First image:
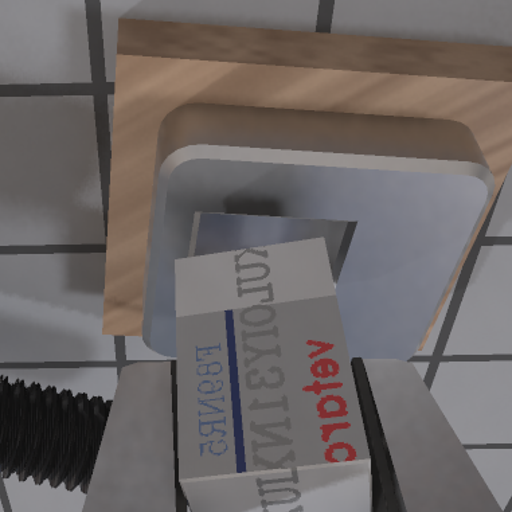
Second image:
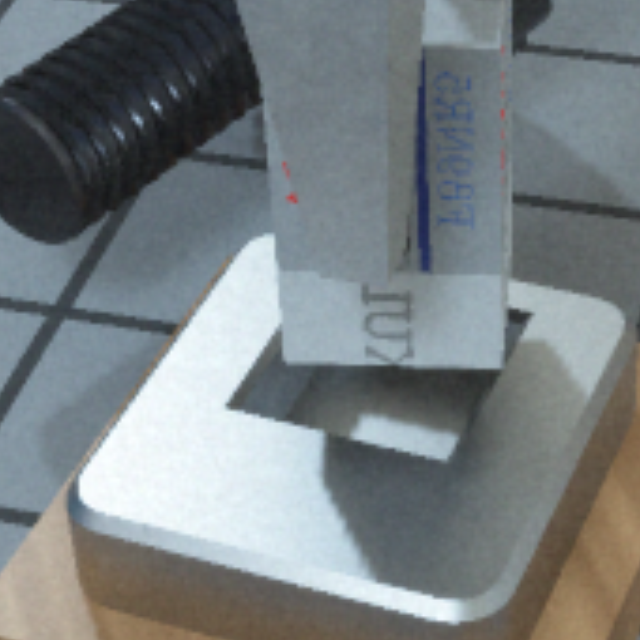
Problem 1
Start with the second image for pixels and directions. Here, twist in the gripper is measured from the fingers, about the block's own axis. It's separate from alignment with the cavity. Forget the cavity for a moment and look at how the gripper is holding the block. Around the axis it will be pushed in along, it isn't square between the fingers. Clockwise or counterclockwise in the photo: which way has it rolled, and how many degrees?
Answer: counterclockwise, 11 degrees
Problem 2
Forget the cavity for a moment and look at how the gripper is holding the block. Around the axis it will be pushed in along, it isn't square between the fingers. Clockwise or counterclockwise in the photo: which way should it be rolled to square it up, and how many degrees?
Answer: clockwise, 11 degrees
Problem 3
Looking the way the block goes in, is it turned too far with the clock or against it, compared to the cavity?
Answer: Against it
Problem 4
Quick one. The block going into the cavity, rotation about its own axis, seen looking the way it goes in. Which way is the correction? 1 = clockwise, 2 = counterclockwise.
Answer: 1
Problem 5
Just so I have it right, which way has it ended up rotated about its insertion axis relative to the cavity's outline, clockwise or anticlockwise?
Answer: Anticlockwise
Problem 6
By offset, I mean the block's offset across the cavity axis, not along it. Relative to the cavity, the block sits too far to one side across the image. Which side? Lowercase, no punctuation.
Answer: right
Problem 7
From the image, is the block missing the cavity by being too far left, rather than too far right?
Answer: No
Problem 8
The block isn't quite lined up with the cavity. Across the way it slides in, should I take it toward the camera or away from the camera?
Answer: toward
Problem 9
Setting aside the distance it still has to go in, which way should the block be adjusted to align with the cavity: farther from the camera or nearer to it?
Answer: Nearer
